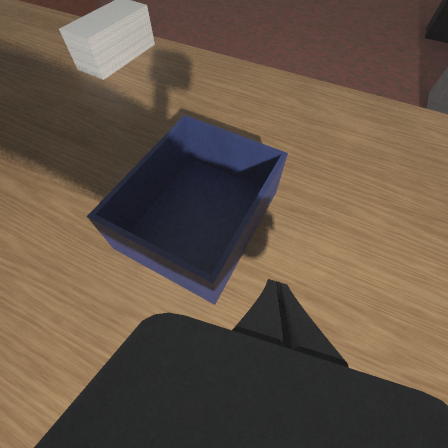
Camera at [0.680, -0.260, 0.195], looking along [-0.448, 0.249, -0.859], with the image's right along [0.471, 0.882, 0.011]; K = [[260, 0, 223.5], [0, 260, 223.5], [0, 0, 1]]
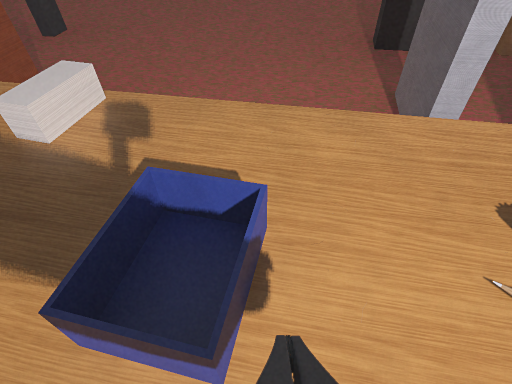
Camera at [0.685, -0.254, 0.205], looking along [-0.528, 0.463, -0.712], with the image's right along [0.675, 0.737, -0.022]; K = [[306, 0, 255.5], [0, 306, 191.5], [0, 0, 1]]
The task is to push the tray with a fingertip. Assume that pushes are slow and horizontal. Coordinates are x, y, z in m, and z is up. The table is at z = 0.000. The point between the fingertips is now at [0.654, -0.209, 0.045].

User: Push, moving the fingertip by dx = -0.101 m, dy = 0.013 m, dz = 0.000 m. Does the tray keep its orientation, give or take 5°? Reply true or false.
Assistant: false
